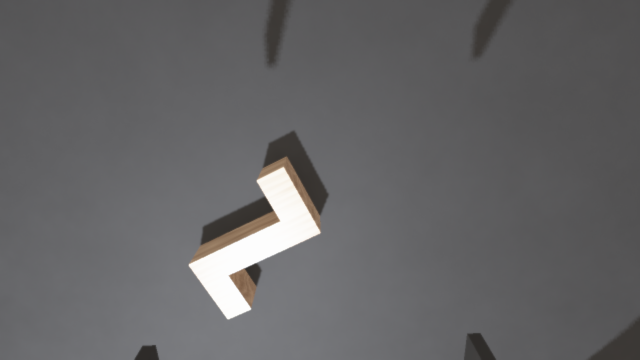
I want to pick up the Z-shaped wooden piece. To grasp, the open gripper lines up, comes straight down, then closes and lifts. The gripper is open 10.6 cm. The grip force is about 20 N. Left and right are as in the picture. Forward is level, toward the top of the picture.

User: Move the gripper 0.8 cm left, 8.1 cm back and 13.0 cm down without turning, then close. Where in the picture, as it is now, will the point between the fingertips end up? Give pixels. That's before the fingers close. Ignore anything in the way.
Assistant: (304, 304)

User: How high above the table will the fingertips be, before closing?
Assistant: 0.8 cm

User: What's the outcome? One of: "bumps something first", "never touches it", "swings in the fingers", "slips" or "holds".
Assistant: bumps something first
